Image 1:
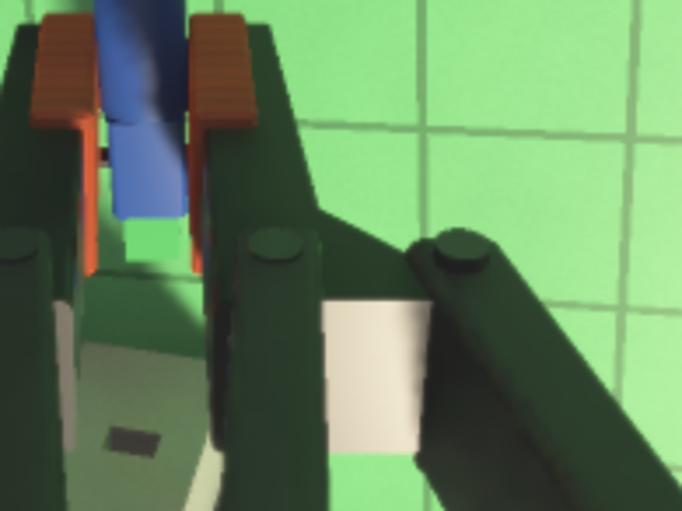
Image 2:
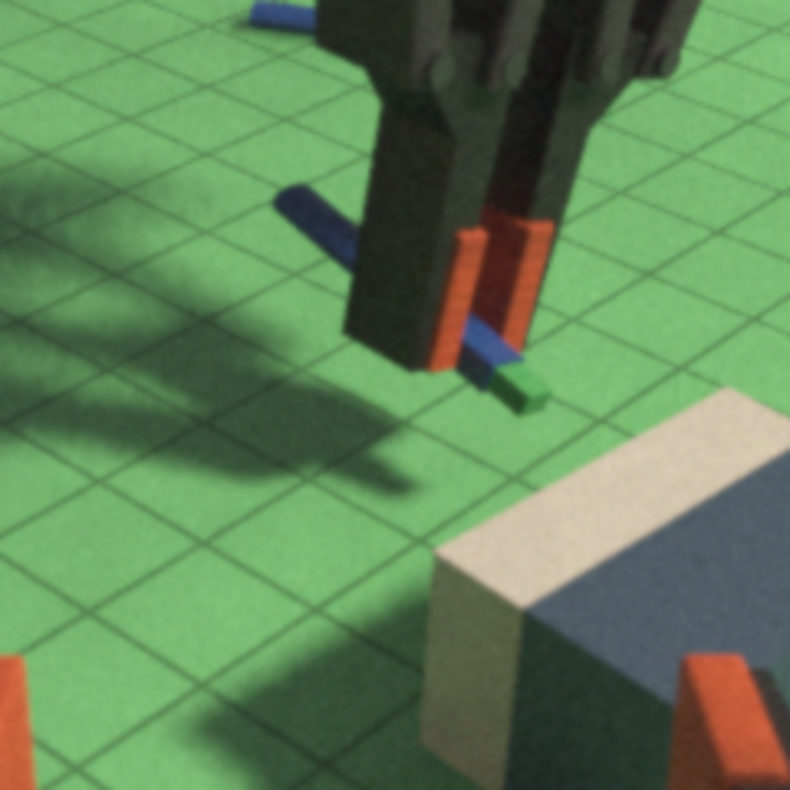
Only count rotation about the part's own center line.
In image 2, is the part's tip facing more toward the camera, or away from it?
Toward
